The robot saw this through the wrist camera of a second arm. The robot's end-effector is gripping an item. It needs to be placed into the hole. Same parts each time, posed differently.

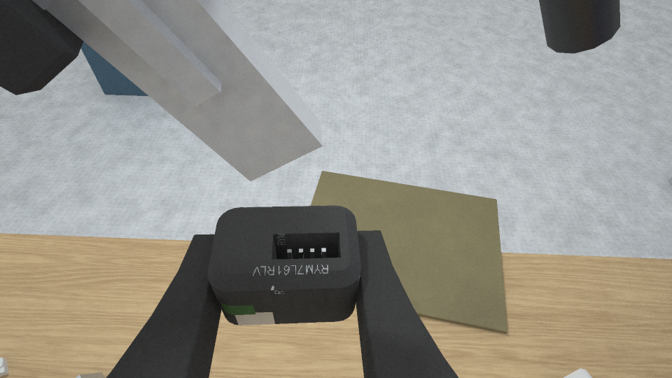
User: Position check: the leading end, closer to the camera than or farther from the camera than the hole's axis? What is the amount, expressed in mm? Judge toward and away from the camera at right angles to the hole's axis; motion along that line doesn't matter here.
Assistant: 0 mm

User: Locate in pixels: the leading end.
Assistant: (286, 153)

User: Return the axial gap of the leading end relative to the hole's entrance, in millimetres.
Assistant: 22

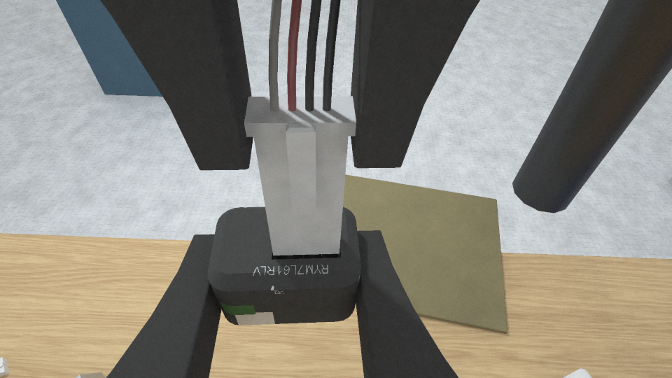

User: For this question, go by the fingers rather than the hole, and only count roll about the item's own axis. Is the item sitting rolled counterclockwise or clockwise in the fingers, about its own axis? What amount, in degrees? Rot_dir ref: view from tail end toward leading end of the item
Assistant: 0°

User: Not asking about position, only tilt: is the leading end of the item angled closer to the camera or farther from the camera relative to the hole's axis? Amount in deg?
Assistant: 0°

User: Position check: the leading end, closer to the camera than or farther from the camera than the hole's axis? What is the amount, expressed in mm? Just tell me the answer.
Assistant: 0 mm

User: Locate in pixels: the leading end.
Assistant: (306, 244)

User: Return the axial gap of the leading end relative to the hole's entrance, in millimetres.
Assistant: 0

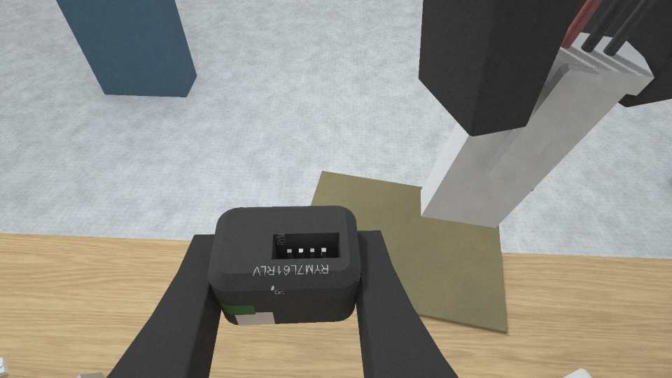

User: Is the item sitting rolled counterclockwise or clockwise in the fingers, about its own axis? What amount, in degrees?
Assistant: 23° clockwise

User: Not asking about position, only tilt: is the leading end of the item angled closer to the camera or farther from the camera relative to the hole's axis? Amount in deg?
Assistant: 7° farther

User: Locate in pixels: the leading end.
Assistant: (456, 209)

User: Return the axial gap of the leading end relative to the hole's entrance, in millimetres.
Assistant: 12

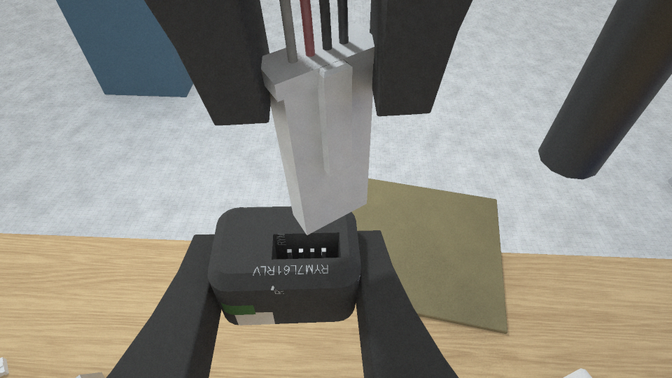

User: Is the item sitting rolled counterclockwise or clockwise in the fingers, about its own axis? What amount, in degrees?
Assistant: 29° counterclockwise

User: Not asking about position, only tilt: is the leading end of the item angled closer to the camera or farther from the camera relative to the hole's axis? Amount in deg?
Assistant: 3° farther

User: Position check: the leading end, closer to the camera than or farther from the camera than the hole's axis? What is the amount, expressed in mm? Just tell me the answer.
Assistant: 2 mm farther

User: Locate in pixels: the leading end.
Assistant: (330, 210)

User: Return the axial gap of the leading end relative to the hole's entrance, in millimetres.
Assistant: 8

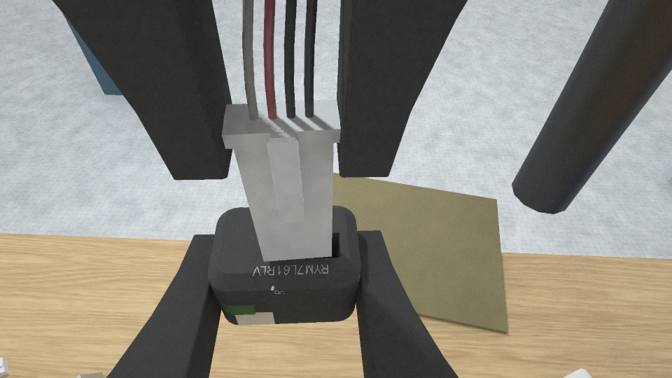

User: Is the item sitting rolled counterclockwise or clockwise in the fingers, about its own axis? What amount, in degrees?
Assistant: 3° counterclockwise

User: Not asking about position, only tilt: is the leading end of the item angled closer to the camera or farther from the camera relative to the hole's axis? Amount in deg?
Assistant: 3° farther

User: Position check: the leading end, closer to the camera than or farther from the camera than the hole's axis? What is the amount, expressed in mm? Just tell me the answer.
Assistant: 1 mm closer

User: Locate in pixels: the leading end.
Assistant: (297, 247)

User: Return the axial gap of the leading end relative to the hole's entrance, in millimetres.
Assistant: 2

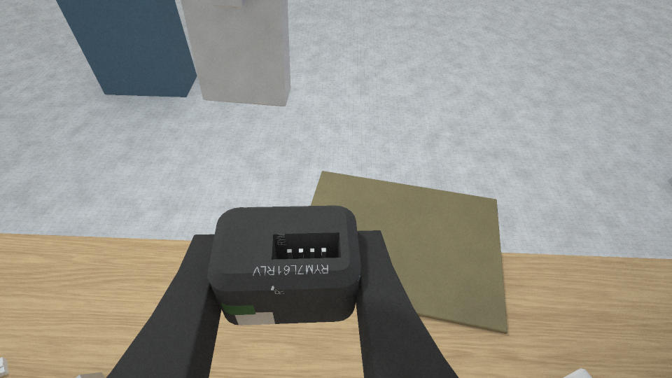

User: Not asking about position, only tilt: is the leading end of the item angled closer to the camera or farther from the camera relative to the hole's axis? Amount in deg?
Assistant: 3° closer

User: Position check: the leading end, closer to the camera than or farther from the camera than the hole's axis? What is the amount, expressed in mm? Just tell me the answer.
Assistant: 9 mm farther

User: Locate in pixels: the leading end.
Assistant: (248, 95)

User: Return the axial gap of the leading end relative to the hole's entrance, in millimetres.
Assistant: 25

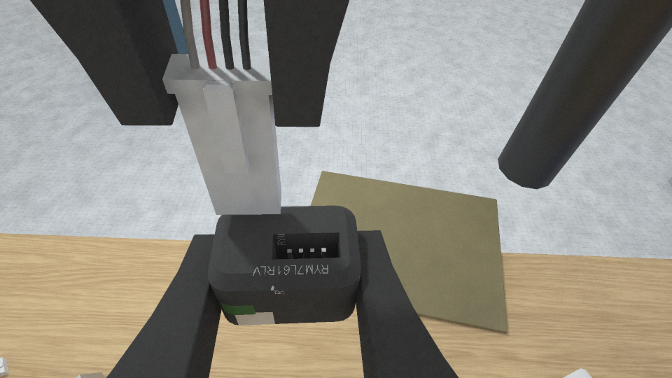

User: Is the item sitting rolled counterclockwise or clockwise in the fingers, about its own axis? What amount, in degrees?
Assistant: 0°

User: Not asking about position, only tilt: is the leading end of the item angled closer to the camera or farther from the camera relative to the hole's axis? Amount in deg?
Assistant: 4° farther

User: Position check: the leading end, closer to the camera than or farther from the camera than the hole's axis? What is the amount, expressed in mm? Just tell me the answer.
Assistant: 8 mm farther

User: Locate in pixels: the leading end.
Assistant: (249, 204)

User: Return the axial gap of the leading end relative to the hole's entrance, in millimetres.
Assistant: 3

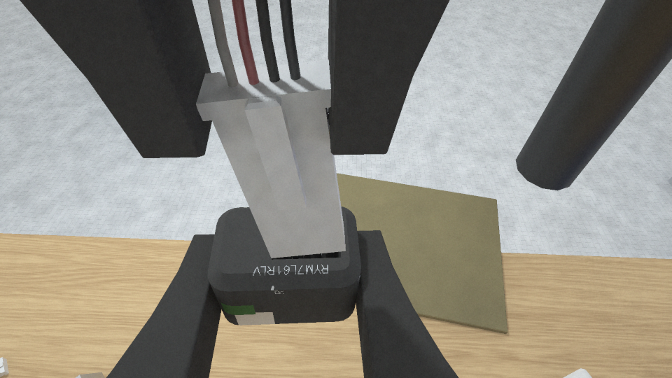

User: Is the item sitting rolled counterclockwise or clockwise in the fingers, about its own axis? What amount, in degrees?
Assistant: 0°

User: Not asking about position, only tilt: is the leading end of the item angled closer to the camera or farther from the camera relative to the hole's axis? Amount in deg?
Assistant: 0°

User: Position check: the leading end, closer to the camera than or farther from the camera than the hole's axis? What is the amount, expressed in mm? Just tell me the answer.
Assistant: 4 mm closer

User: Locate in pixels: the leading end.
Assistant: (308, 242)

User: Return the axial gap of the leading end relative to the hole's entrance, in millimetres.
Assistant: 7
